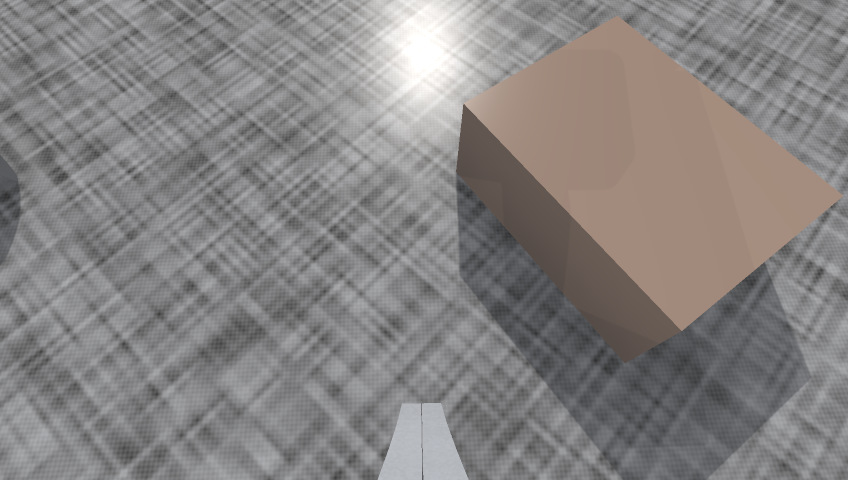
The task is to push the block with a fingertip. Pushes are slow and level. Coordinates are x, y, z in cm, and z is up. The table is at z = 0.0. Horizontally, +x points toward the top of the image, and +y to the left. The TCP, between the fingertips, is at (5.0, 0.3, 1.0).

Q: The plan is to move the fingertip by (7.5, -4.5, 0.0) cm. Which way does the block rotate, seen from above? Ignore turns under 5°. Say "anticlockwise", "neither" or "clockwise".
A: clockwise
